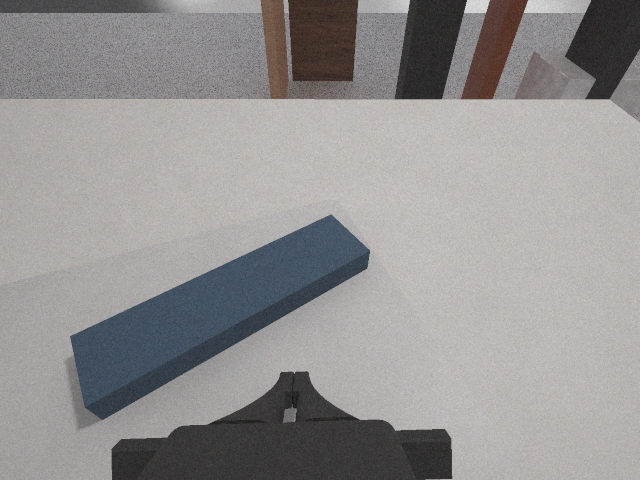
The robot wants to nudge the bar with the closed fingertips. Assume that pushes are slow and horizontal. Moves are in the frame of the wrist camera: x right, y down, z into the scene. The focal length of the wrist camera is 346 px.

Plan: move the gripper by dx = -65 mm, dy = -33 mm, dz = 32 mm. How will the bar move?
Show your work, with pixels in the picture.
The push goes from (294, 379) to (180, 296).
In the picture, it goes mostly left.
The center of mass is at (238, 297). Projected to the push's height, it's at (236, 293).
The push's line passes below the center of mass.
Pushing left, below the center of mass, turns it clockwise.
Answer: It slides, and turns clockwise by about 30° (seen from above).

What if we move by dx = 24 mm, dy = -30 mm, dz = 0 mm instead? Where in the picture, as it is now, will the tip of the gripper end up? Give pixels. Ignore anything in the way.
(347, 314)
